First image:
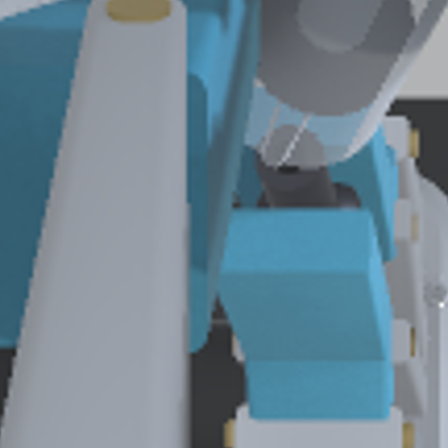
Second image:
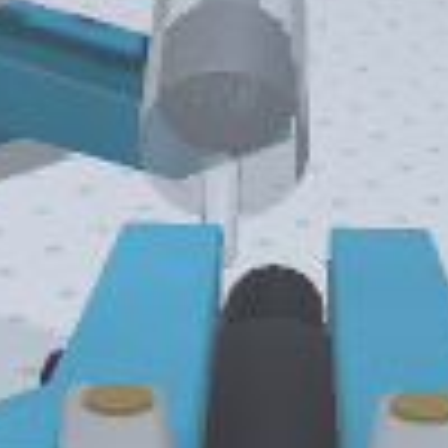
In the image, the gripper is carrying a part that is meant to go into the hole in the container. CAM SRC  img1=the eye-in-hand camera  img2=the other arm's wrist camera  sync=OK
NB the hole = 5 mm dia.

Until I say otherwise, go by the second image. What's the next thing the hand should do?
Tilt the part's back end 16° further from the camera, pivoting on its tip. Shift the part 5.8 mm to the right. Then push it straight in.
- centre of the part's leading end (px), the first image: (274, 154)
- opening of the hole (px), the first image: (289, 157)
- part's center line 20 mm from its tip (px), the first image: (300, 94)
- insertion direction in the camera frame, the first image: [0.08, 0.45, 0.89]
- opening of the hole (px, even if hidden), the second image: (274, 312)
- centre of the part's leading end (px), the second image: (218, 257)
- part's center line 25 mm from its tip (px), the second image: (224, 134)
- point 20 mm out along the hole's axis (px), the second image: (275, 248)
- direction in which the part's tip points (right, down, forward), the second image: [-0.01, 0.60, -0.80]
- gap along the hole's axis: 15.8 mm
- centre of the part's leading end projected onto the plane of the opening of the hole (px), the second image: (212, 308)
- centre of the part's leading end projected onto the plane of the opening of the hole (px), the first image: (288, 198)
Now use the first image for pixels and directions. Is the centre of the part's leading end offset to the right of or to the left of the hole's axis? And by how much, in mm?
left, 1.7 mm
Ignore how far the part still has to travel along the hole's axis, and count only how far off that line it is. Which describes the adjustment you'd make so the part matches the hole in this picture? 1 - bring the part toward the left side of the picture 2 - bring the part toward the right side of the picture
2
